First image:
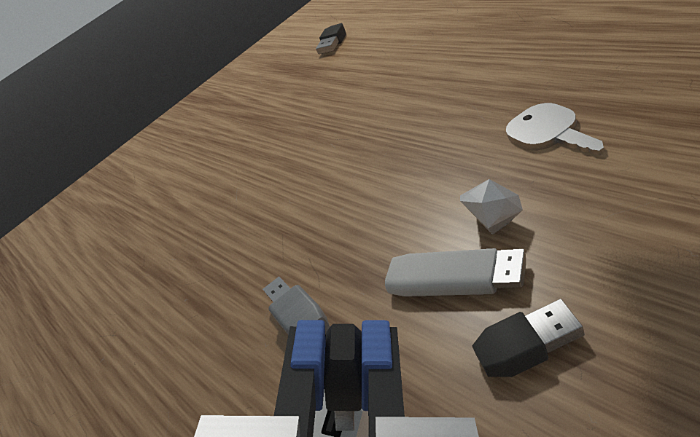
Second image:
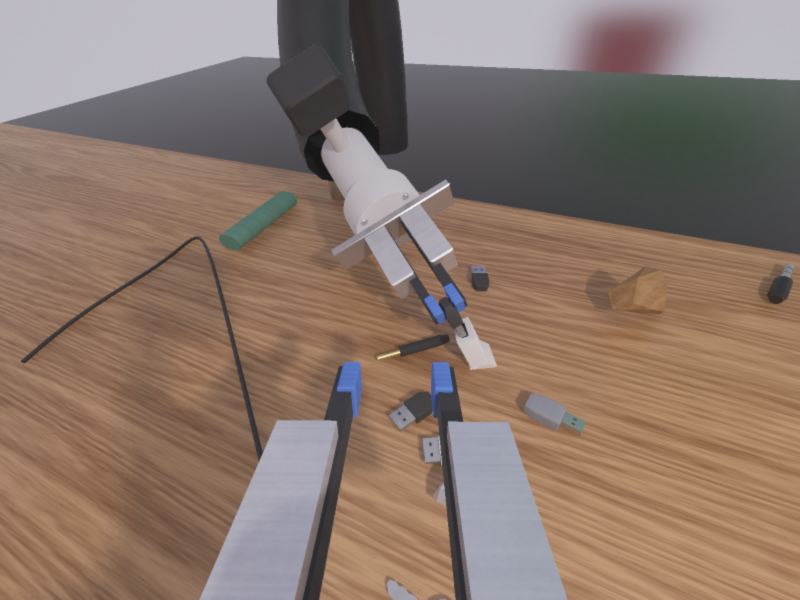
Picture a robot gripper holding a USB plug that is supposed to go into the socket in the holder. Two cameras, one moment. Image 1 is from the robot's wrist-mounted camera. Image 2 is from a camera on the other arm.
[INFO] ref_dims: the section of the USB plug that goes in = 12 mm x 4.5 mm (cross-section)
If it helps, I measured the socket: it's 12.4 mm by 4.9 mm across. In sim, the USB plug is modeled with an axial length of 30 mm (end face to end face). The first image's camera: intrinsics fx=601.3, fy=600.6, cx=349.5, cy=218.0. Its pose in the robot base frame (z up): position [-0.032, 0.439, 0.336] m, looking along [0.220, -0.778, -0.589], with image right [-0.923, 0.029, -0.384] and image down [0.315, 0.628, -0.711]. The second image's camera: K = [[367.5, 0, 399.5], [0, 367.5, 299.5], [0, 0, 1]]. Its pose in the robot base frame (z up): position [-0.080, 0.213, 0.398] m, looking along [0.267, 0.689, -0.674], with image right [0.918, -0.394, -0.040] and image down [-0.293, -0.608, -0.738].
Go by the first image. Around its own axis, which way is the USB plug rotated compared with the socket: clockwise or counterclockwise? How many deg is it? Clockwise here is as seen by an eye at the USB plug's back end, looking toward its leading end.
counterclockwise, 13°
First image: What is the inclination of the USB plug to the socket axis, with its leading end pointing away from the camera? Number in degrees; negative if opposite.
0
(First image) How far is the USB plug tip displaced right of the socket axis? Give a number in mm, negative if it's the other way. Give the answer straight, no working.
2.2
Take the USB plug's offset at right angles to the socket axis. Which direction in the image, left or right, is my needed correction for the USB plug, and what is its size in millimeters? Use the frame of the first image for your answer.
Left, 2.2 mm
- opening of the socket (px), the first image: (336, 412)
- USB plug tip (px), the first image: (345, 408)
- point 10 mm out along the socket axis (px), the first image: (335, 392)
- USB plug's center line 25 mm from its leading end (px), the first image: (343, 353)
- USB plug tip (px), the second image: (459, 331)
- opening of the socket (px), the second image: (463, 330)
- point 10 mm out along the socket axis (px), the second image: (458, 321)
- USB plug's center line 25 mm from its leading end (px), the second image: (447, 307)
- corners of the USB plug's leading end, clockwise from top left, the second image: (453, 327), (458, 323), (466, 335), (461, 338)
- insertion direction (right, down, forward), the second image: [0.42, 0.64, 0.64]
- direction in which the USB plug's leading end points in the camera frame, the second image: [0.42, 0.64, 0.64]
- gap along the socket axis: 1.5 mm
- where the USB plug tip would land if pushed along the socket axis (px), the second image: (460, 332)
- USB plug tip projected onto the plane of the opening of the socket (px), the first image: (345, 411)
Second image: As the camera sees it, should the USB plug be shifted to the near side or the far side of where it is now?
the far side
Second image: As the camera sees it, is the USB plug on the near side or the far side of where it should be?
the near side
